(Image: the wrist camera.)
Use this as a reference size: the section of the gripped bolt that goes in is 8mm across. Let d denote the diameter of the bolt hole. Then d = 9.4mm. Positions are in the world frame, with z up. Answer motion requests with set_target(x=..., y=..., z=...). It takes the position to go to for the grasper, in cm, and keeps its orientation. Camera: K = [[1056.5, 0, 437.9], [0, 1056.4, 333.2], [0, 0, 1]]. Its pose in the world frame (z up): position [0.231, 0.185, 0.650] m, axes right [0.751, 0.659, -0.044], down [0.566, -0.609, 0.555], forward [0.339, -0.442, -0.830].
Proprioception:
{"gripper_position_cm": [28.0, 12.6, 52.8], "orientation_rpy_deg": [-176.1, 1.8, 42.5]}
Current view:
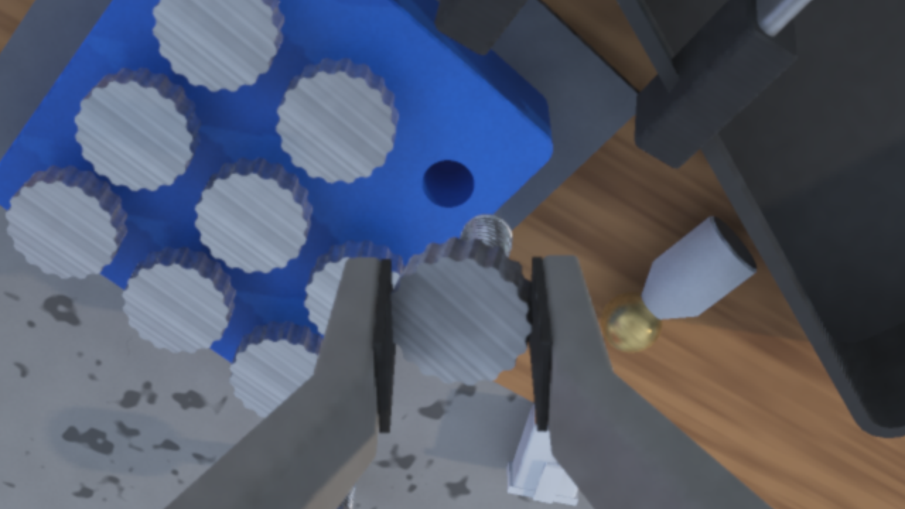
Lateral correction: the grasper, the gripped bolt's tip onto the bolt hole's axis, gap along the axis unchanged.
set_target(x=27.8, y=11.8, z=52.8)
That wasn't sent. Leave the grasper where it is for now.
set_target(x=28.0, y=12.6, z=52.8)
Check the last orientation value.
[-176.1, 1.8, 42.5]
